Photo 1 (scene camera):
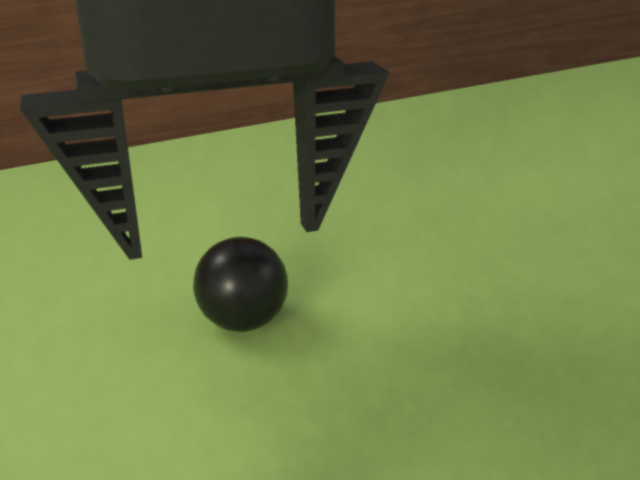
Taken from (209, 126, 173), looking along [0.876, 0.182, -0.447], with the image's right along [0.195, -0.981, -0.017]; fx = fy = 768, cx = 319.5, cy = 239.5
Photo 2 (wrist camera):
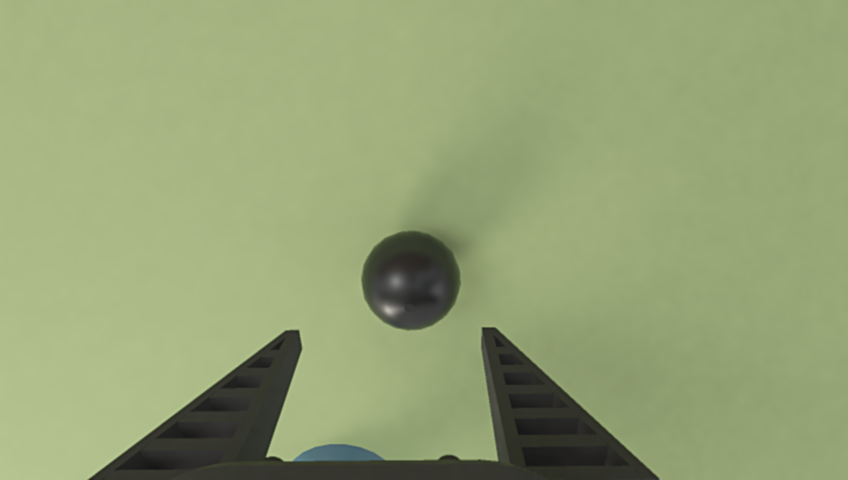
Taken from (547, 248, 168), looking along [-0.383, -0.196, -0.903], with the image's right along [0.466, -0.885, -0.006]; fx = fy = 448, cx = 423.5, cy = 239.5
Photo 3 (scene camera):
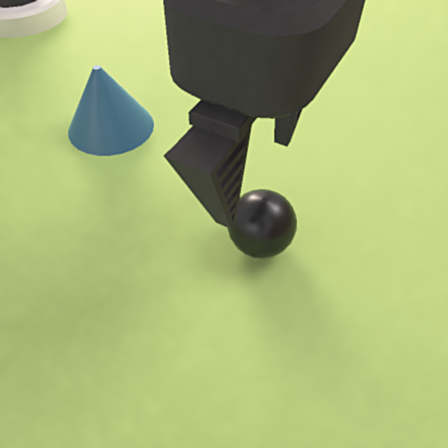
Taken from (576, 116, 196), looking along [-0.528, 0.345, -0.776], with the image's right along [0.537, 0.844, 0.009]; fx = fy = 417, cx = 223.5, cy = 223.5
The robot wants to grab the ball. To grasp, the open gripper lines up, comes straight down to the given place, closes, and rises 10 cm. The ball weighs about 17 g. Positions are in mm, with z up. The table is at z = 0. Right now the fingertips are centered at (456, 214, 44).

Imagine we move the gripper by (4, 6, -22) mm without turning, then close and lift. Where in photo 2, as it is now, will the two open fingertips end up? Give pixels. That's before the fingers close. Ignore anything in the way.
(303, 289) and (466, 286)

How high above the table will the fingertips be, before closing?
22 mm

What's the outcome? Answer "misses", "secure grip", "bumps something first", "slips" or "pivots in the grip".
secure grip
